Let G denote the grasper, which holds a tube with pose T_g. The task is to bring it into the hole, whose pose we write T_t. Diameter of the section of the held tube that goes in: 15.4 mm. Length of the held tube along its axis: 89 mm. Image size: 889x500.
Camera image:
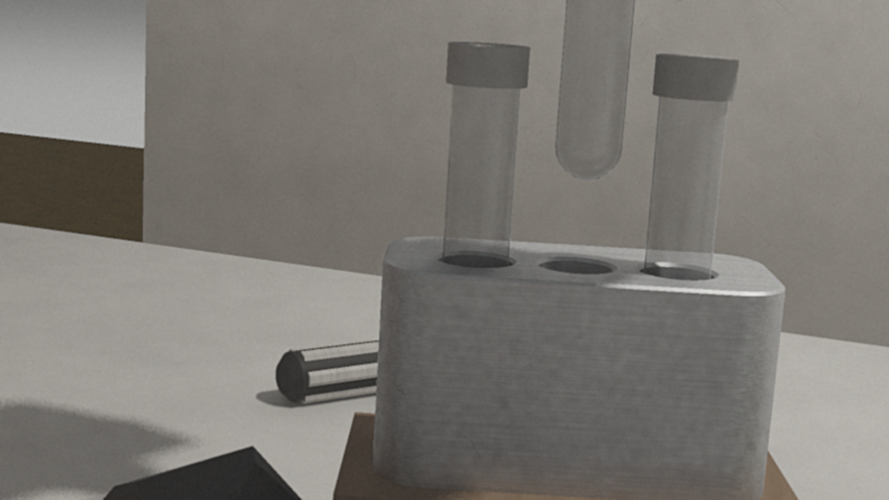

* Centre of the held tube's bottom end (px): (586, 179)
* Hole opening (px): (576, 265)
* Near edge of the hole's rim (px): (575, 272)
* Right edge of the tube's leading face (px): (592, 180)
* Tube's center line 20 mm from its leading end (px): (593, 92)
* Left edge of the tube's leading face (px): (579, 179)
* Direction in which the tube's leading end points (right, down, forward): [-0.06, 0.98, 0.19]
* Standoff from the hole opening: 0.020 m
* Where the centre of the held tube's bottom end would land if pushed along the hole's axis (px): (579, 263)
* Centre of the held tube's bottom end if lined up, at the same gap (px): (583, 180)
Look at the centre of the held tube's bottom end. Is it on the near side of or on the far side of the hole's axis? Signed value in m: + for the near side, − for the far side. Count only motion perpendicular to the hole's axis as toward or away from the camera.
-0.002
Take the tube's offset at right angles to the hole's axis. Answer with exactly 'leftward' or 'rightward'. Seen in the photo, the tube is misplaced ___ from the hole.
rightward
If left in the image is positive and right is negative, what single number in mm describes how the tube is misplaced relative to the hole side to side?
-1 mm
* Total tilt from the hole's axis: 0°
